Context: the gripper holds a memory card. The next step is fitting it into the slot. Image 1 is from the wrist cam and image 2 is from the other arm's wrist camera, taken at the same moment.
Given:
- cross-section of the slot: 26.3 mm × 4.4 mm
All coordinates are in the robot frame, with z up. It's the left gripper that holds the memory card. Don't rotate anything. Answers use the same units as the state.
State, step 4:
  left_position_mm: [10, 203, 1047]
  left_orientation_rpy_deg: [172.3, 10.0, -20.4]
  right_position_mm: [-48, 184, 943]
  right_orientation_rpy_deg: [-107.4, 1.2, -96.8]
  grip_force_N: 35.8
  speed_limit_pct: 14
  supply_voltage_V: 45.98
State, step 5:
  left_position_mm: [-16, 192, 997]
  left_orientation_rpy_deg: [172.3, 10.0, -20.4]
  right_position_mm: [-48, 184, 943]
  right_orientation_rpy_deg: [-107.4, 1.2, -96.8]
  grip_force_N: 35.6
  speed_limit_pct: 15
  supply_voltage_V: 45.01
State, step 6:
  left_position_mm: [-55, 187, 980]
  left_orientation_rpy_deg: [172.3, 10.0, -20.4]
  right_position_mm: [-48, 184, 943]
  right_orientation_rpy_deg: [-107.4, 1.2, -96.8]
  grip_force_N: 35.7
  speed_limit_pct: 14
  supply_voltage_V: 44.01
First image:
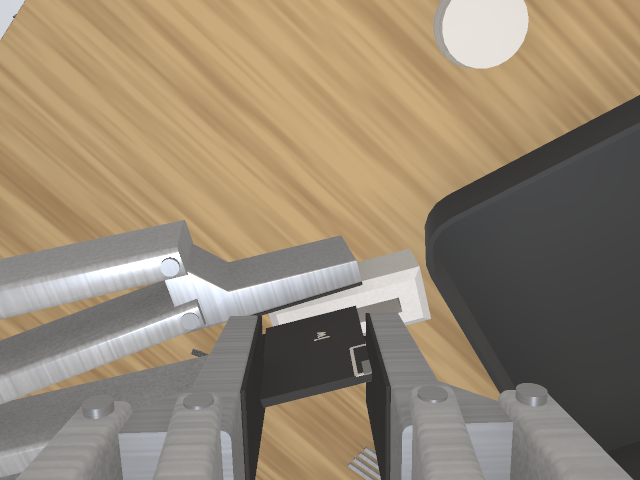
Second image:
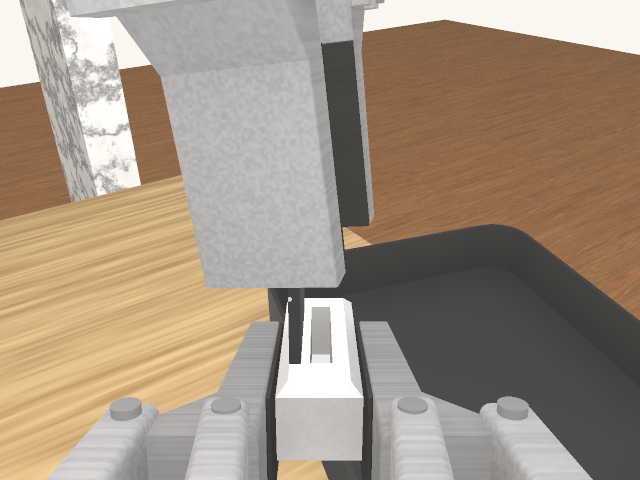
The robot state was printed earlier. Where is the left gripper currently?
[-55, 187, 980]
